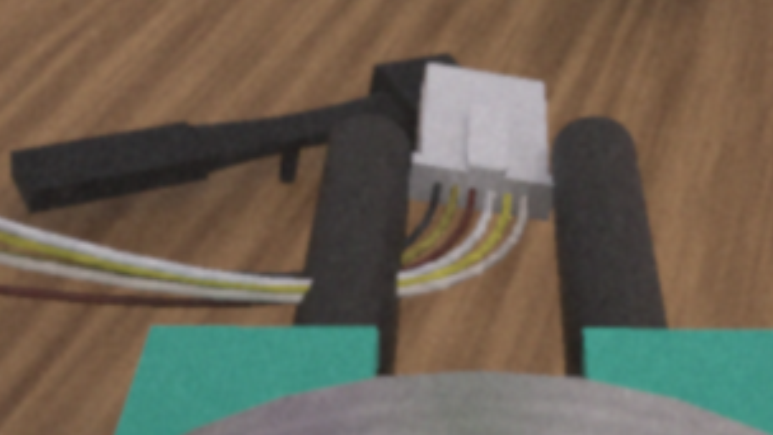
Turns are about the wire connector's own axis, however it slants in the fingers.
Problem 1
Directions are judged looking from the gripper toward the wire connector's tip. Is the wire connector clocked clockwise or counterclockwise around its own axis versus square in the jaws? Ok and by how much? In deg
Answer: 11° clockwise
